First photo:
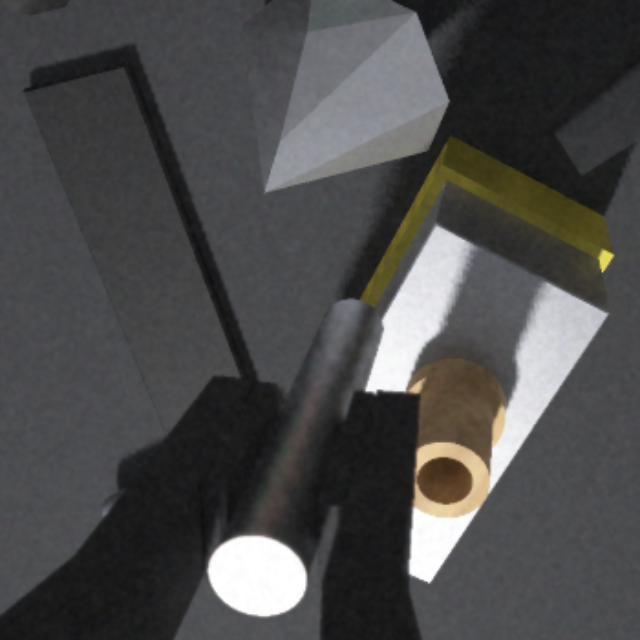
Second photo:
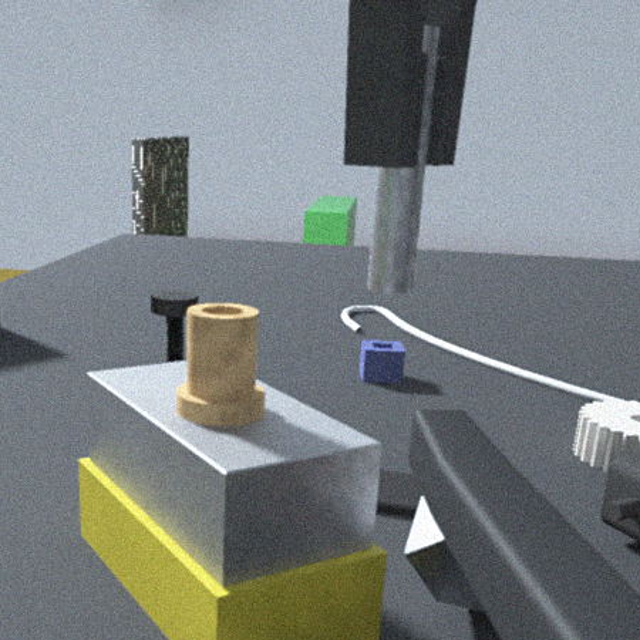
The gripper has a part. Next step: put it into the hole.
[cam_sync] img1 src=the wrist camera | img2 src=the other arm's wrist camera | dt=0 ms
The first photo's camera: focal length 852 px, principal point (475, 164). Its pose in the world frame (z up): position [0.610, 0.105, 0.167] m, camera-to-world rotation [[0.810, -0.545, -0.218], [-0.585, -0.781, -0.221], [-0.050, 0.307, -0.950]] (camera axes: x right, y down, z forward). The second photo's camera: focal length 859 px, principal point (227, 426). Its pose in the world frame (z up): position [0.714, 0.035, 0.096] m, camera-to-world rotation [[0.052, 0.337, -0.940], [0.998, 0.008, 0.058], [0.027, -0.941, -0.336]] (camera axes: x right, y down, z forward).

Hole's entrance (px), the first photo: (444, 481)
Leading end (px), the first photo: (353, 327)
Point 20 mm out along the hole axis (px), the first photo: (431, 585)
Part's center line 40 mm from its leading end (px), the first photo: (268, 549)
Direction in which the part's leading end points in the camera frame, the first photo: [0.05, -0.31, 0.95]
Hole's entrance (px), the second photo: (222, 310)
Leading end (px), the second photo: (390, 289)
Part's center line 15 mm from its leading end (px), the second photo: (398, 204)
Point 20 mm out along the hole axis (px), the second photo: (225, 202)
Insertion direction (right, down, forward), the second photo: [-0.03, 0.94, 0.34]
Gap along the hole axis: 6 mm
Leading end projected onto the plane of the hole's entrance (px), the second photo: (387, 321)
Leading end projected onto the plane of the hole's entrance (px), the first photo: (361, 306)
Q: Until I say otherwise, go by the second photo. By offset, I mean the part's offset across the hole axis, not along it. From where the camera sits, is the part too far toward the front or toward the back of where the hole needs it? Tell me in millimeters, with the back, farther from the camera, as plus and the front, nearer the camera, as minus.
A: -3 mm
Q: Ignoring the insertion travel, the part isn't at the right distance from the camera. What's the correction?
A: Move it farther from the camera.
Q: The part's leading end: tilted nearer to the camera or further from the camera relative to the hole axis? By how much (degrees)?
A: 0.0°
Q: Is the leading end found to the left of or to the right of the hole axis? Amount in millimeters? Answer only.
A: Right, 31 mm
